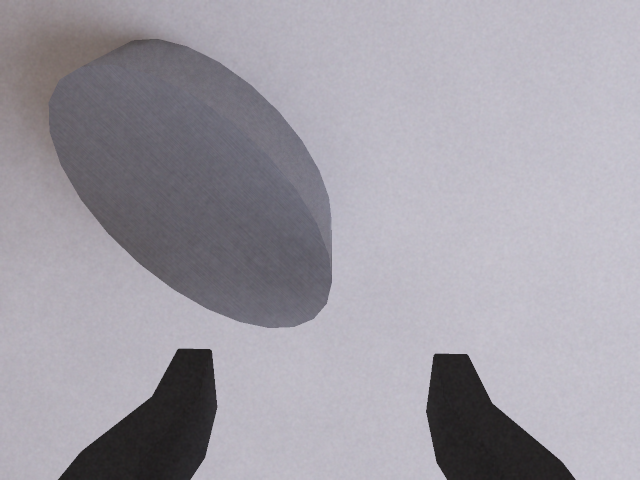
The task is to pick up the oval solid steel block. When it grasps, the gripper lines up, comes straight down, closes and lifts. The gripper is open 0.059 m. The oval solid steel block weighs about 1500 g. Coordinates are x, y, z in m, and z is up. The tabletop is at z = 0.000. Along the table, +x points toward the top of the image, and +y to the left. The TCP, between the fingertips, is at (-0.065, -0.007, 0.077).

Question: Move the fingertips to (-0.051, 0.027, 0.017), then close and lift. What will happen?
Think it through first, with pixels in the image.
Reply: Open fingertips: (144, 234) and (310, 237)
Their height above the table: 0.017 m
Way in: a finger hits the oval solid steel block at (308, 246).
Answer: A finger hits the oval solid steel block on the way in.

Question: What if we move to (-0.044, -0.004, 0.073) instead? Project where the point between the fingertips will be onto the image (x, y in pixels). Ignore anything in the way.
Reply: (308, 310)

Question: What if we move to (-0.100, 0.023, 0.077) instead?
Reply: (220, 468)

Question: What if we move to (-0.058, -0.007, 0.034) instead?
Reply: (323, 279)

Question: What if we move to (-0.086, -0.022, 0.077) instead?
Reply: (371, 437)
